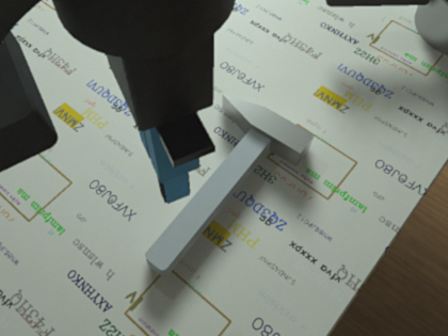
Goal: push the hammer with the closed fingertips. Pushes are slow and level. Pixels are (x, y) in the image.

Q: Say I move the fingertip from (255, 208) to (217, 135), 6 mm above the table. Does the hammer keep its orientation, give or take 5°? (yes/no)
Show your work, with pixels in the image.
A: In the image, it goes mostly up.
The center of mass is at (265, 136). Projected to the push's height, it's at (264, 140).
The push's line passes left of the center of mass.
Pushing up, left of the center of mass, turns it clockwise.
Answer: no
